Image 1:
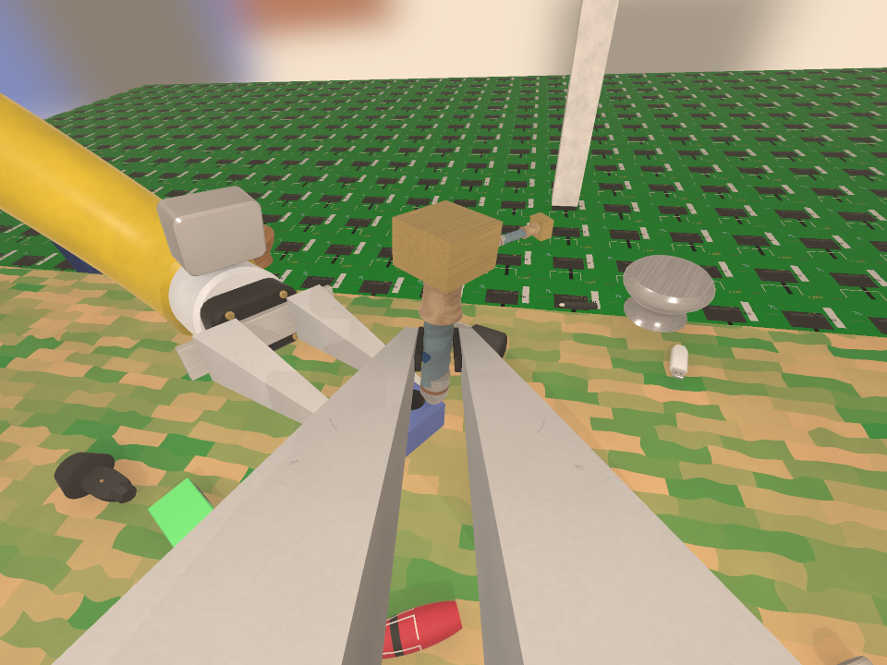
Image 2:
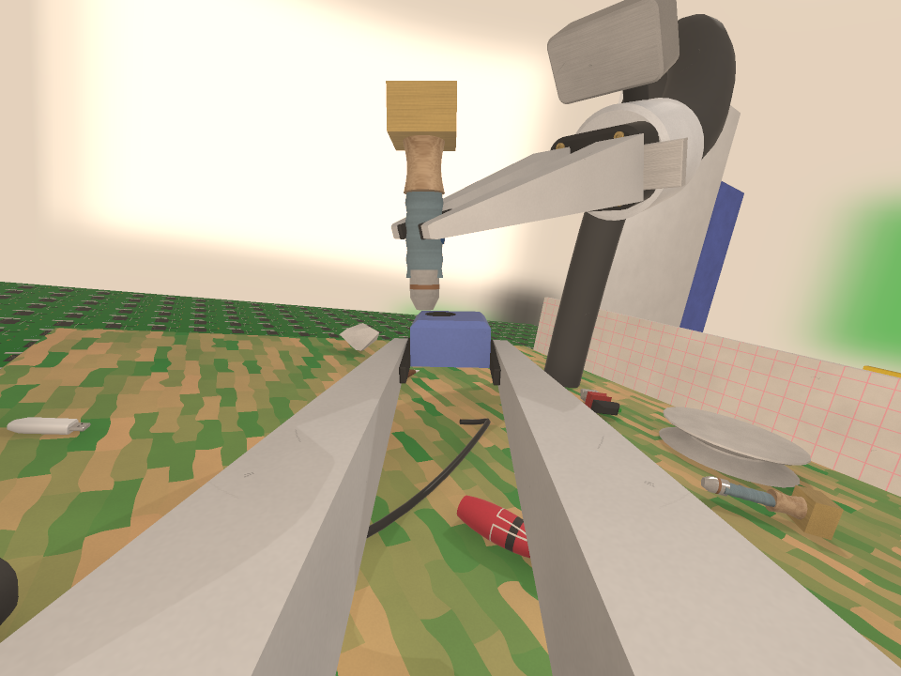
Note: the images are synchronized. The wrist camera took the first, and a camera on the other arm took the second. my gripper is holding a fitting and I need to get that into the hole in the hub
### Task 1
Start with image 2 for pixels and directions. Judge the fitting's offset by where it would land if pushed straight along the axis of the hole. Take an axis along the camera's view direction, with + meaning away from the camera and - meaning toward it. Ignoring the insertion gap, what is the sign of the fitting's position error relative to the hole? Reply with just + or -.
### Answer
+
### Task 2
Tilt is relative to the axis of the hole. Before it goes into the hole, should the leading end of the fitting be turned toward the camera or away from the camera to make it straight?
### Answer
away
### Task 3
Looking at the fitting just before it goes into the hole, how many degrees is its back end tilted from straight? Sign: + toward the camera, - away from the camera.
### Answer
-2.1°
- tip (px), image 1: [433, 398]
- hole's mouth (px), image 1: [411, 399]
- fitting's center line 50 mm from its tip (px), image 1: [441, 297]
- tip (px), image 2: [424, 309]
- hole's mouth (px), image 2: [440, 314]
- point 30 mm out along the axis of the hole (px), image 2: [441, 232]
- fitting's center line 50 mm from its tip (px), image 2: [424, 176]
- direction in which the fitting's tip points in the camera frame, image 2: [0.00, 0.98, 0.18]
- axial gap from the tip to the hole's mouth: 0.7 mm
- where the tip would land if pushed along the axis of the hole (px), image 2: [424, 311]
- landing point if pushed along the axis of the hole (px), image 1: [433, 399]
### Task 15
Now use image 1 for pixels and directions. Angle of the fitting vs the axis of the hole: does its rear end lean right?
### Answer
yes
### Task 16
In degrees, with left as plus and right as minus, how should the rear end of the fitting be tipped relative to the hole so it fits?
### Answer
+1.9°
